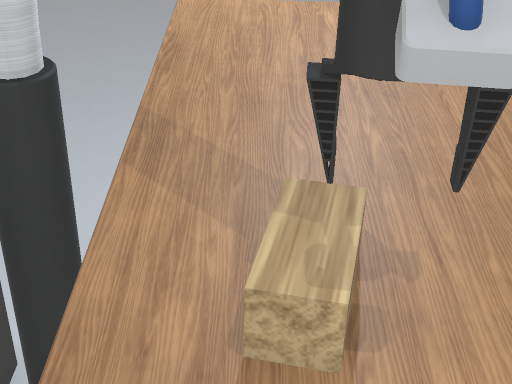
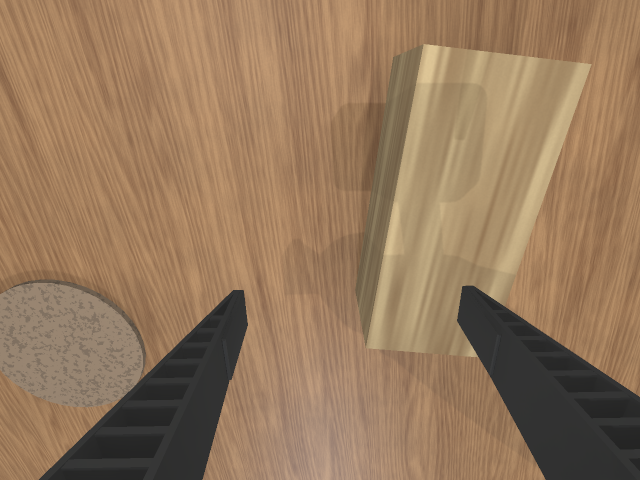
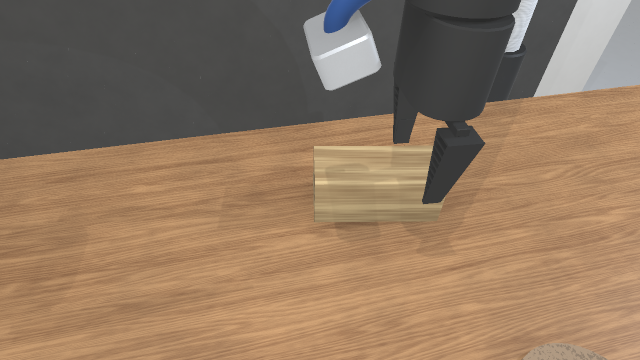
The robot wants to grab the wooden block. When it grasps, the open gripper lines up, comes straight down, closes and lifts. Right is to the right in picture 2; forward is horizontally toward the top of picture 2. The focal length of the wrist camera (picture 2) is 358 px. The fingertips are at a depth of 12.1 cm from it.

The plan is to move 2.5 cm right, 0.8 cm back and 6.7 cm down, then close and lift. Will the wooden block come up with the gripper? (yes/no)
no

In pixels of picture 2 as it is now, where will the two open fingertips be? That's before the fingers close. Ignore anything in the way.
(319, 248) and (457, 245)

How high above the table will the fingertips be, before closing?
1.7 cm

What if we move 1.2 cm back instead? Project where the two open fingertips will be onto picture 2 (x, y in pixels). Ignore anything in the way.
(248, 336) and (454, 332)

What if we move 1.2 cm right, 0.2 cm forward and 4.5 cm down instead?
(290, 247) and (450, 244)

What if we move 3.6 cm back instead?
(253, 389) and (444, 385)
